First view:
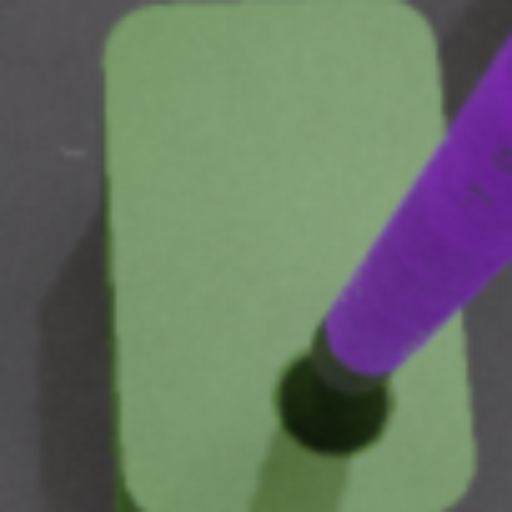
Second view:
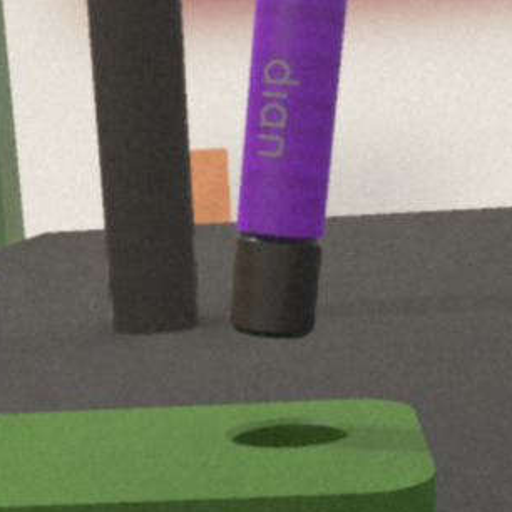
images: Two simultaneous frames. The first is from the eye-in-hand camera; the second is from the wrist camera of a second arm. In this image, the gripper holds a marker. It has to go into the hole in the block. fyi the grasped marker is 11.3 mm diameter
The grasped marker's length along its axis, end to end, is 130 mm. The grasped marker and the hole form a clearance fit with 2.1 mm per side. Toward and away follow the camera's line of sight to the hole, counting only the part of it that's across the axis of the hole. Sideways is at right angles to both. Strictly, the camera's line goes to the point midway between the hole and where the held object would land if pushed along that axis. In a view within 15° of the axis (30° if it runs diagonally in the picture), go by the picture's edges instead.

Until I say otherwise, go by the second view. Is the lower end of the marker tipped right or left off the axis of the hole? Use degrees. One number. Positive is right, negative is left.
-8

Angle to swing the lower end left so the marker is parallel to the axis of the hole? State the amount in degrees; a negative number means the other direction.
-8

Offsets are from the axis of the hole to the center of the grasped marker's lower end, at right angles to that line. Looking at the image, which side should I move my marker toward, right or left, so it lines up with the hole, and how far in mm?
Right, 1.8 mm

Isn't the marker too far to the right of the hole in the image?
No
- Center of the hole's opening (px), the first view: (334,399)
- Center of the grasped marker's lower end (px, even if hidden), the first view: (353,351)
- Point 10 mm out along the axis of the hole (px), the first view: (346,374)
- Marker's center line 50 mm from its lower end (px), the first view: (455,228)
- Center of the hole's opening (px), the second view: (289,431)
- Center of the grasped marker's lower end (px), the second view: (270,332)
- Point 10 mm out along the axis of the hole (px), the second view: (285,357)
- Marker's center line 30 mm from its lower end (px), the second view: (292,96)
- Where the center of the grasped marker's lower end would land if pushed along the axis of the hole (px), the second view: (275,431)
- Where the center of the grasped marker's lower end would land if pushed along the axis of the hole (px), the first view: (336,387)
